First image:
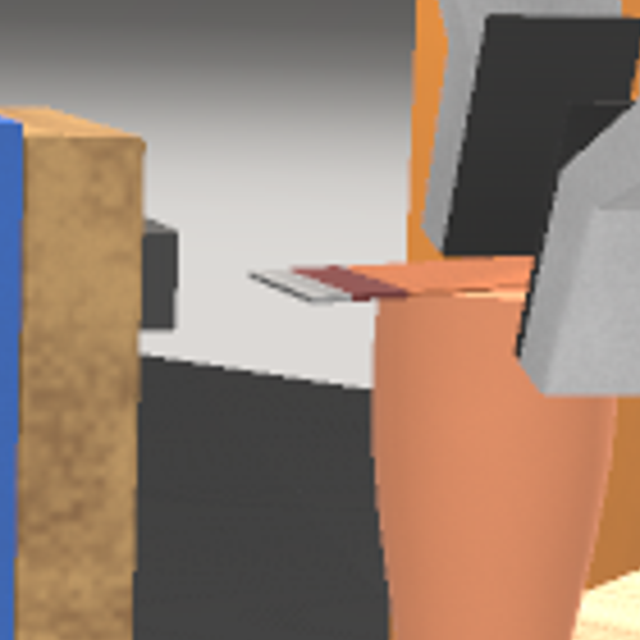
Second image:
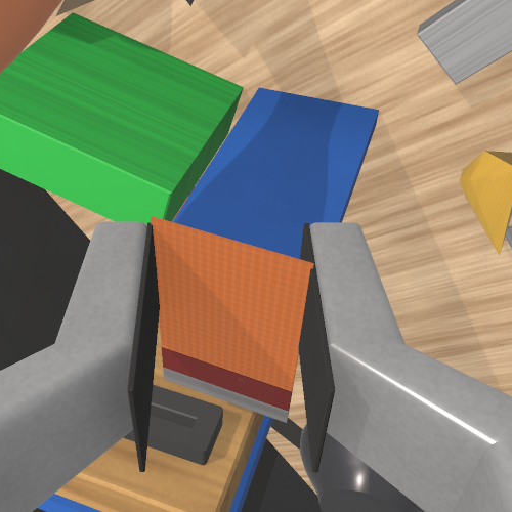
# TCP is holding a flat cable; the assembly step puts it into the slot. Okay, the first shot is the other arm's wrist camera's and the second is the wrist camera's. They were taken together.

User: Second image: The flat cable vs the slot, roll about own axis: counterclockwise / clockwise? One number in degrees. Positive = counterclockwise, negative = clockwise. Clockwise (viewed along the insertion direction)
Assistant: -1
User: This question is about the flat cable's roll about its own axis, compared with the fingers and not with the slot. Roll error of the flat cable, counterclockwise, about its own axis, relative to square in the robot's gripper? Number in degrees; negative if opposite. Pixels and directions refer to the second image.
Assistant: -22
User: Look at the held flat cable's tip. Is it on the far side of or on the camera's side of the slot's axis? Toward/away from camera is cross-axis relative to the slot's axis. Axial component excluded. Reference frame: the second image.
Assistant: Camera's side
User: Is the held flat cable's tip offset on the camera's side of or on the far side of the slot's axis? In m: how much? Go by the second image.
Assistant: Camera's side, 0.0076 m
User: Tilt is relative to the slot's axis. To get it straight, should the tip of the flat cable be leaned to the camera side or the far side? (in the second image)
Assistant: Lean it 4° to the camera side.
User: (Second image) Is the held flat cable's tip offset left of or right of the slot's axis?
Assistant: Right
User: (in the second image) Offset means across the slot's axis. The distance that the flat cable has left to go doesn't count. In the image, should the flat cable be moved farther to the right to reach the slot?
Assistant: No
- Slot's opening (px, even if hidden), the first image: (137, 260)
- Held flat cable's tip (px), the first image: (278, 286)
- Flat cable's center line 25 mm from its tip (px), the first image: (509, 272)
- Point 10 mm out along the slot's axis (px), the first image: (225, 260)
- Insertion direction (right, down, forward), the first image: [-0.97, 0.01, -0.23]
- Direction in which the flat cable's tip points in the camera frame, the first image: [-0.98, 0.06, -0.20]
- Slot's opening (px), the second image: (135, 403)
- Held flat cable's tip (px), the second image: (224, 398)
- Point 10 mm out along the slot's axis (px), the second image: (131, 372)
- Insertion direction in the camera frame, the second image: [0.00, 0.74, 0.67]
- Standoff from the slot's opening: 0.0103 m
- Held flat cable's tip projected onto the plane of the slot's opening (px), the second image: (223, 430)
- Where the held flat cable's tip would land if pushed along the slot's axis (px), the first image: (181, 287)
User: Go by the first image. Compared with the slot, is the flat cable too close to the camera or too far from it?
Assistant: Too close
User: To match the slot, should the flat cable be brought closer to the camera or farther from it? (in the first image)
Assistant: Farther
